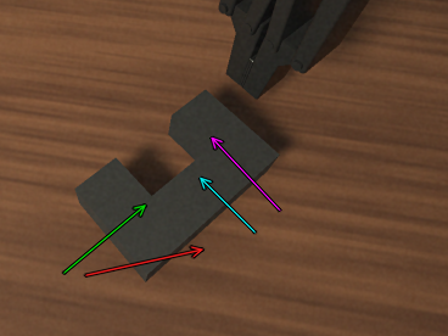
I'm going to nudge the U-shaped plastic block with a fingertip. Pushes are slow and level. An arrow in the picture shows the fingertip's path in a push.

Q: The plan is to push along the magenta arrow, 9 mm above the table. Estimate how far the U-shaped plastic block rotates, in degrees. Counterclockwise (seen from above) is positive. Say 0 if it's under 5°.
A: 40
